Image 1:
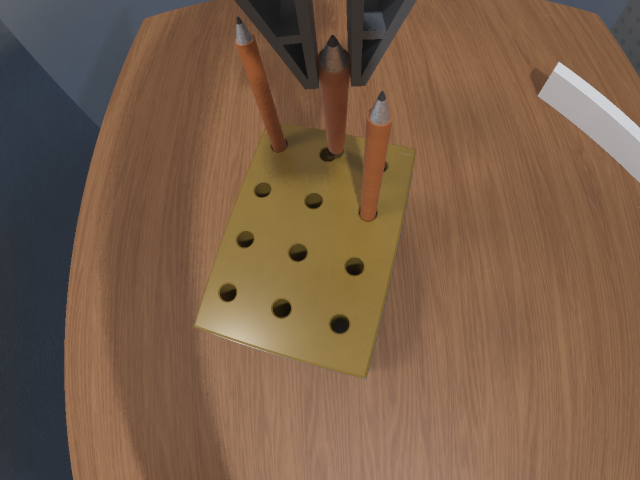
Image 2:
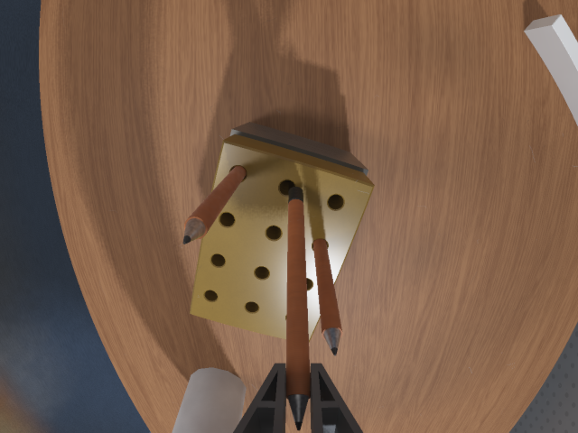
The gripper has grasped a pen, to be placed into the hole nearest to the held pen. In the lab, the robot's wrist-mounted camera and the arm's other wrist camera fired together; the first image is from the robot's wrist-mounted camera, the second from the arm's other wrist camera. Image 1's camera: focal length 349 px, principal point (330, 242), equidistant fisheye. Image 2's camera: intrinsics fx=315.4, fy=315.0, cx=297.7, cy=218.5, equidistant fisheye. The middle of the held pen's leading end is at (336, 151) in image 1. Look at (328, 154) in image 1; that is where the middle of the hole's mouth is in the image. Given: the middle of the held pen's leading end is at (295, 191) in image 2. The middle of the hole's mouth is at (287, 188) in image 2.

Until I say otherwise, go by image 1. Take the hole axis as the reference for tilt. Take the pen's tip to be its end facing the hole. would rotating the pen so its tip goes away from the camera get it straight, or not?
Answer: no

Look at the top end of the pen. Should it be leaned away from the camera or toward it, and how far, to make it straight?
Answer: Away from the camera, 21 degrees

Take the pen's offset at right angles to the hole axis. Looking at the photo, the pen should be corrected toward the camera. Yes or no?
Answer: No

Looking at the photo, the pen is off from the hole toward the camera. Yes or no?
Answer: Yes
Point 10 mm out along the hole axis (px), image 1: (326, 143)
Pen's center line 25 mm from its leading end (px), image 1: (336, 139)
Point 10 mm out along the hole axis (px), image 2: (286, 193)
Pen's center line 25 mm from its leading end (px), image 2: (296, 224)
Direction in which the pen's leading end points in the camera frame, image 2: [-0.01, -0.66, 0.75]
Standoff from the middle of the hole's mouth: 3 mm
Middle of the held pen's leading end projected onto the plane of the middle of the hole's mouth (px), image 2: (295, 189)
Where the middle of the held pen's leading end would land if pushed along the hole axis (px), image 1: (336, 154)
